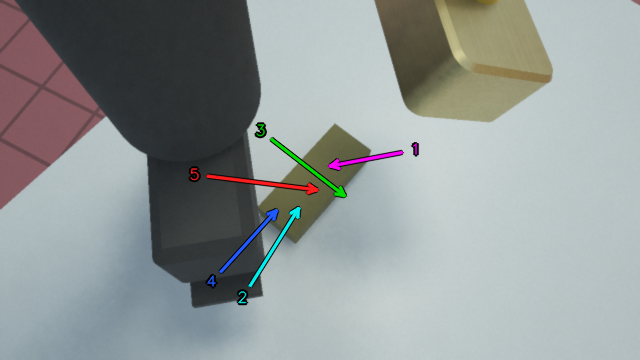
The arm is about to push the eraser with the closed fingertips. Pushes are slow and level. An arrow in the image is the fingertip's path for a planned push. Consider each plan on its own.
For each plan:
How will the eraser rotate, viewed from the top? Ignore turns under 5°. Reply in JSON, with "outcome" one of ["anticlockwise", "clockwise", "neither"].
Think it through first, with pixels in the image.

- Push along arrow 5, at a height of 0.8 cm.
Center of mass: (315, 182)
Path: (207, 176) to (316, 189)
Looking along the push, its line passes 0.4 cm right of the center of mass.
The fingertip meets that side 32° from head-on, so it slides along it, and the force ends up right of the center of mass.
That turns it counterclockwise.
Answer: {"outcome": "anticlockwise"}

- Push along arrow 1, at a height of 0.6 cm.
Center of mass: (315, 182)
Path: (401, 152) to (330, 165)
Looking along the push, its line passes 0.7 cm right of the center of mass.
Pushing on the right turns it counterclockwise.
Answer: {"outcome": "anticlockwise"}
